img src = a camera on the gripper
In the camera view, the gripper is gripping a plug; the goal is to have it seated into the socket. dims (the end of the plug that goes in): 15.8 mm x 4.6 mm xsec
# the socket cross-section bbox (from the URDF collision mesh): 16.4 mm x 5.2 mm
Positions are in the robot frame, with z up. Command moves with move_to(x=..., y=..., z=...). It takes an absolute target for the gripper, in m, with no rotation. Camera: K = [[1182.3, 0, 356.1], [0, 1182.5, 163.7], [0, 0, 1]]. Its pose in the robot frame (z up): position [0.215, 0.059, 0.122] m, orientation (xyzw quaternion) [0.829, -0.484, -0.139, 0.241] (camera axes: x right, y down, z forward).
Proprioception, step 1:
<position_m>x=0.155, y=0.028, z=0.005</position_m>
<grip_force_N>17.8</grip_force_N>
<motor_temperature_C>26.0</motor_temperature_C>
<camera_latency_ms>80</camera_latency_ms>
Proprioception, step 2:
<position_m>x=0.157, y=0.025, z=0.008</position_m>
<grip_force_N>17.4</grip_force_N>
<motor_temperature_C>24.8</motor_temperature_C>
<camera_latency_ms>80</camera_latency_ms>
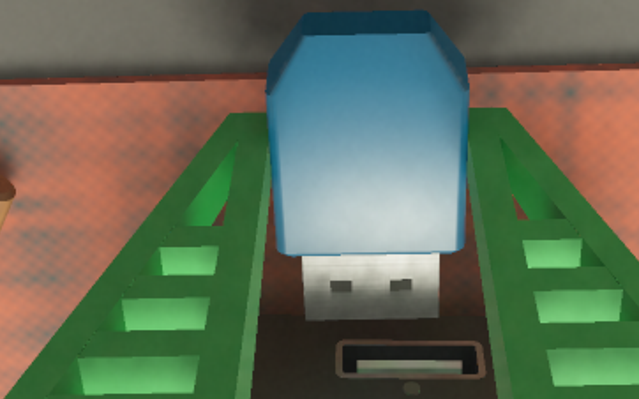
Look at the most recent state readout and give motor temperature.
24.8 C
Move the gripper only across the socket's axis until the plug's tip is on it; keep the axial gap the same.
move_to(x=0.159, y=0.021, z=0.010)
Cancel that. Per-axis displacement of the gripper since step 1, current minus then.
x=0.002, y=-0.003, z=0.003
